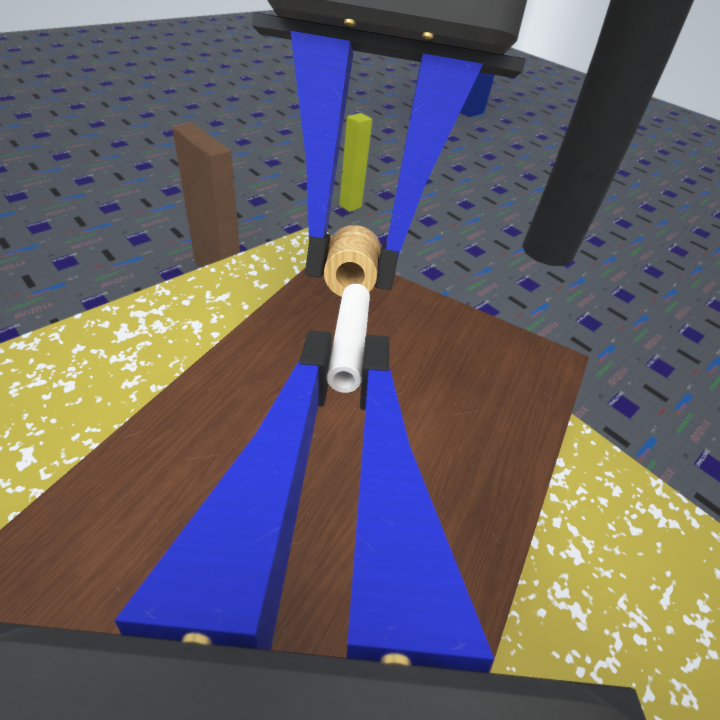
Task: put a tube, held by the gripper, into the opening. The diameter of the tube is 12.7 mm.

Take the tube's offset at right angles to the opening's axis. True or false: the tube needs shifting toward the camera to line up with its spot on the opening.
False
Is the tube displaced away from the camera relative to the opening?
No
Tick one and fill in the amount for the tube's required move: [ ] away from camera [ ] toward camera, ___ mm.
Away from camera, 3.1 mm
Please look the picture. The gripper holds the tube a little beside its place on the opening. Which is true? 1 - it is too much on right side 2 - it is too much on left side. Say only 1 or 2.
1
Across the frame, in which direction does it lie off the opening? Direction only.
right
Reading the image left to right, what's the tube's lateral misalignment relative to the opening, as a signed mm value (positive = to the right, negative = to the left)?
+4.5 mm
